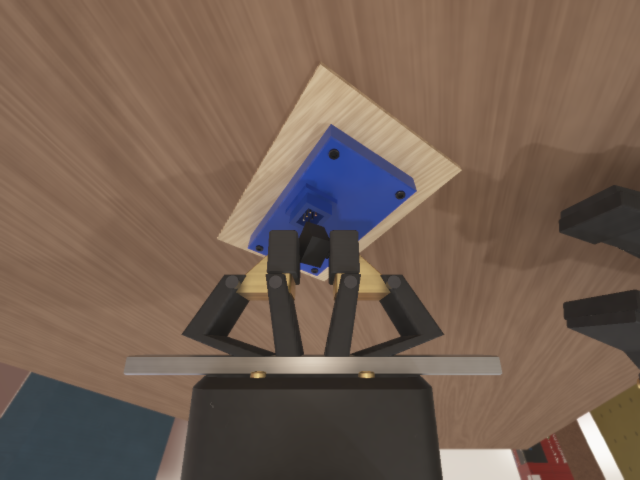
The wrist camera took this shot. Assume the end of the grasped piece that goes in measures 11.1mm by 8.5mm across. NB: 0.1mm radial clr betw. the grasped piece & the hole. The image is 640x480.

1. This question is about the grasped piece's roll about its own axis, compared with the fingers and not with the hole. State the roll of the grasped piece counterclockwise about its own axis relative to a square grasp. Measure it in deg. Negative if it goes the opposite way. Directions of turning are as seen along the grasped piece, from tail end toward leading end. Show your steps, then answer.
Across its leading end, its midline runs from (301, 231) to (319, 237)
Square in the fingers, that would run from (300, 235) to (319, 233)
So it's rolled about 24° clockwise
=> -24
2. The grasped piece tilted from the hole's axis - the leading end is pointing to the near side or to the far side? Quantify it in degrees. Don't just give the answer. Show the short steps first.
Leading end at (310, 234)
10 mm back along its center line: (314, 246)
If it were straight, that would be at (309, 252)
The difference has a component of 5.3 px to the near side
At about 1.56 px/mm, that's 5.3 / 1.56 = 3.4 mm
Its tail end leans asin(3.4 / 10) = 20° that way, so its leading end points to the far side
=> 20 degrees to the far side
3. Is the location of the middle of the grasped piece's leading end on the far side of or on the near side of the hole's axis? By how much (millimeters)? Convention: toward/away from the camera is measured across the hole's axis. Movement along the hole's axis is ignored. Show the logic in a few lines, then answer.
Leading end at (310, 234), hole at (310, 219)
Gap along the axis ≈ 11.8 mm
Pushed straight in, it lands at (311, 216)
Its miss has a component of 3.5 px to the near side
Scale that way ≈ 1.54 px/mm
Offset = 3.5 / 1.54 = 2.3 mm
=> 2.3 mm to the near side
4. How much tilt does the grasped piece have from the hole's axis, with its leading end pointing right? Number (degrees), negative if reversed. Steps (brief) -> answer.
Leading end at (310, 234)
10 mm back along its center line: (314, 246)
If it were straight, that would be at (309, 252)
The difference has a component of 4.7 px right
At about 2.44 px/mm, that's 4.7 / 2.44 = 1.9 mm
Its tail end leans asin(1.9 / 10) = 11° that way, so its leading end points left
=> -11
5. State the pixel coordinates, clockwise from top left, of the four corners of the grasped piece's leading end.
(306, 220), (324, 226), (314, 247), (296, 242)
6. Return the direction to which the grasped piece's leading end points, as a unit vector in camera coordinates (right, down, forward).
[-0.19, -0.48, 0.86]
